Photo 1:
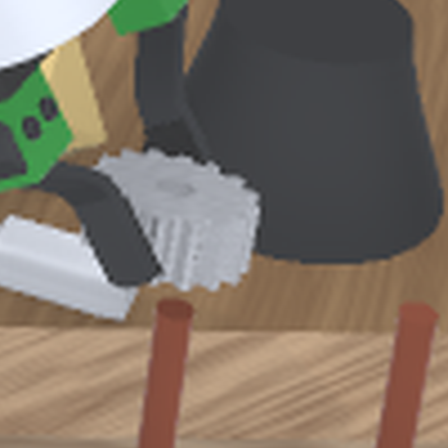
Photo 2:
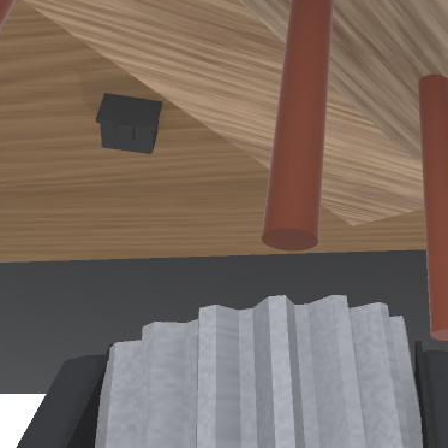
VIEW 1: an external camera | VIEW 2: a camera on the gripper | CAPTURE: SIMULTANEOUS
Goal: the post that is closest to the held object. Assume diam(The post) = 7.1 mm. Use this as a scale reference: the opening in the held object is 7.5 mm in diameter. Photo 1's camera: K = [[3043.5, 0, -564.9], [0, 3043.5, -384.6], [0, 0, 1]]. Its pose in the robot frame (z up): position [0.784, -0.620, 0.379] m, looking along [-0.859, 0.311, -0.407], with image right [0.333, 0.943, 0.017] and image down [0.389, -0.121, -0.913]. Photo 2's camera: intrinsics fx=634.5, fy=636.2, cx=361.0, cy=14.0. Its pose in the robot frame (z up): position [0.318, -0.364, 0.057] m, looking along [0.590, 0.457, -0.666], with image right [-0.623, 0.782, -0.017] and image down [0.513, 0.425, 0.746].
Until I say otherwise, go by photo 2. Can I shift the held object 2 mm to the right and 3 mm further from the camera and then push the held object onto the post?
No. Swing the held object's back end 9 degrees to the left, pivoting on its leading end. Then make that move, and push it straight on.
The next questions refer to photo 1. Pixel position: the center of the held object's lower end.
(163, 249)
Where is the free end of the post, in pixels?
(175, 308)
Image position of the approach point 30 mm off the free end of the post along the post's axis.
(193, 176)
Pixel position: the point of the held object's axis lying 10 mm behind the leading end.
(172, 201)
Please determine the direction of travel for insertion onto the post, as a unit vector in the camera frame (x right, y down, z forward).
[-0.02, 0.91, 0.41]
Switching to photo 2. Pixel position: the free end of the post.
(290, 240)
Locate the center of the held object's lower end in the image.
(260, 348)
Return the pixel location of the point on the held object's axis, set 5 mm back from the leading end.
(262, 401)
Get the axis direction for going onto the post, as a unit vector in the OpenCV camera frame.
[0.02, -0.75, 0.67]
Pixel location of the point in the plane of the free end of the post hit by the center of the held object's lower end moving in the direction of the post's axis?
(274, 228)
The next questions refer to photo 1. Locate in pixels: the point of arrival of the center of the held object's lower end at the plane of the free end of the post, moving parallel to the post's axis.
(155, 307)
